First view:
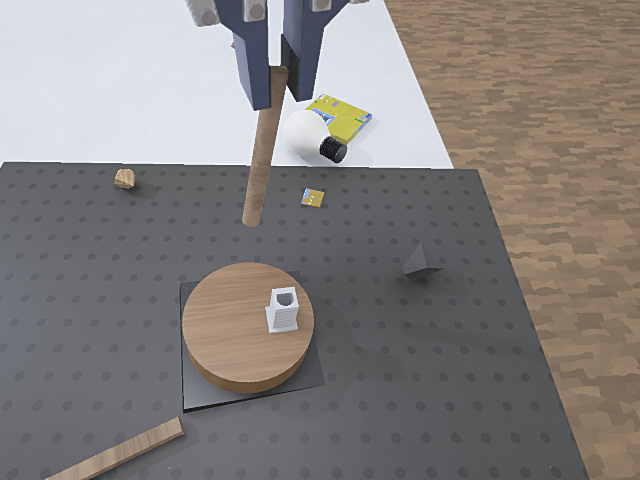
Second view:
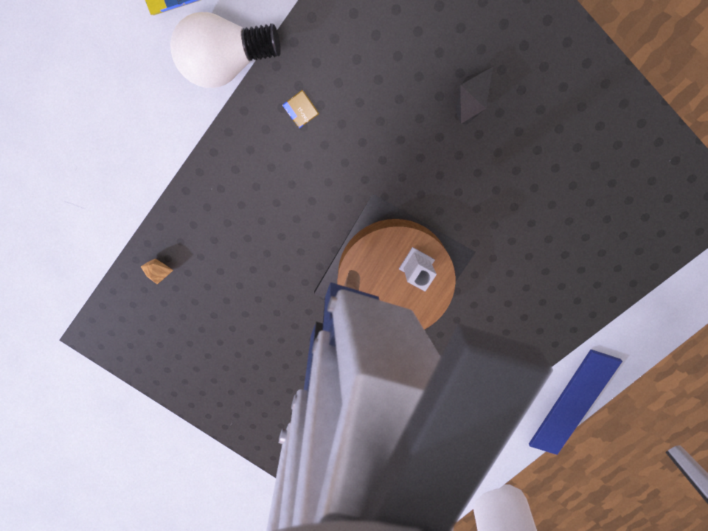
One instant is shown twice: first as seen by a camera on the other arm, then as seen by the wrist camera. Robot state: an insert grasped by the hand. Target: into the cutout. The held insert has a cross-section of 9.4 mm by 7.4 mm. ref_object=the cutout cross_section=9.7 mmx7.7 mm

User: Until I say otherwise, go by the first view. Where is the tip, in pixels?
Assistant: (250, 220)
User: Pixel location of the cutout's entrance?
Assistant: (285, 297)
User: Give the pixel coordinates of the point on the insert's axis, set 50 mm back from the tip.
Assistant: (264, 143)
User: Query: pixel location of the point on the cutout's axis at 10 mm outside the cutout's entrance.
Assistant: (287, 288)
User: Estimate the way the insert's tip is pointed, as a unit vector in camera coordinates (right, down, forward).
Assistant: [-0.22, 0.68, 0.70]
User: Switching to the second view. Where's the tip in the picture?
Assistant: (351, 278)
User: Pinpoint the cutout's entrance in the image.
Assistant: (421, 278)
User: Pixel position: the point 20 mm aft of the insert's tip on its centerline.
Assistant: (350, 286)
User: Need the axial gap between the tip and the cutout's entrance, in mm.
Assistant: 19 mm
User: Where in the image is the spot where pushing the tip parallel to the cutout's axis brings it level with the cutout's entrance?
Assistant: (351, 266)
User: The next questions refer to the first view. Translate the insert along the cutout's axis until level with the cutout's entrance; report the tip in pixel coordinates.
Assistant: (250, 242)
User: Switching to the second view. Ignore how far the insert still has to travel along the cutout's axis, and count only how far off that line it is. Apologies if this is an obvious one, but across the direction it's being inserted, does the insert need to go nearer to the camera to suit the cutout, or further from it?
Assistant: further
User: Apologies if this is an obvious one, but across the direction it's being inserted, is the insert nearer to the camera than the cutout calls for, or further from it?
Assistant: nearer
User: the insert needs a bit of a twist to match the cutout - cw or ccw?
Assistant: cw
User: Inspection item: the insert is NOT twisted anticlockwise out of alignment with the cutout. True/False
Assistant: False
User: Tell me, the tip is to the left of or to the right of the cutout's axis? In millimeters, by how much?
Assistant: left, 39 mm
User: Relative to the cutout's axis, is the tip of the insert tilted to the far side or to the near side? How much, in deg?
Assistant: far side, 8.9 deg
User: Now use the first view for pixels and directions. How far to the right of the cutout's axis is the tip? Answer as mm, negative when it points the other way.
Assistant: -23
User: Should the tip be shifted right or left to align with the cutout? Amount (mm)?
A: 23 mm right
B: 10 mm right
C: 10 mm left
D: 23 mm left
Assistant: A
